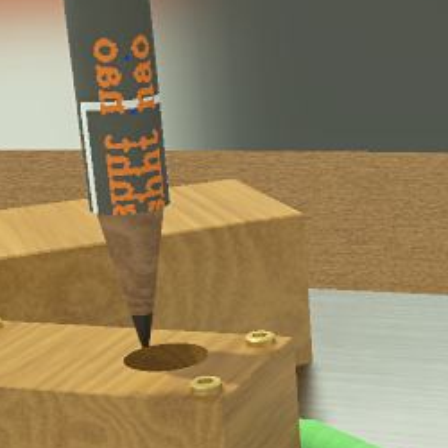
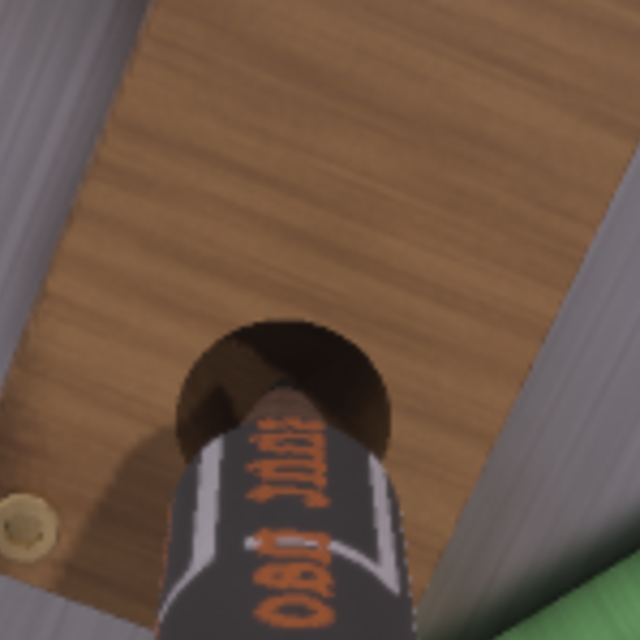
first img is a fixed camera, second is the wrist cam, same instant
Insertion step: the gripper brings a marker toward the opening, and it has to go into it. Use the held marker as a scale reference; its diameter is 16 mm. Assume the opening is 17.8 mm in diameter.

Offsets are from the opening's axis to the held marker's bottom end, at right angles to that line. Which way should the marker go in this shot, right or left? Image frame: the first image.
It should go right.
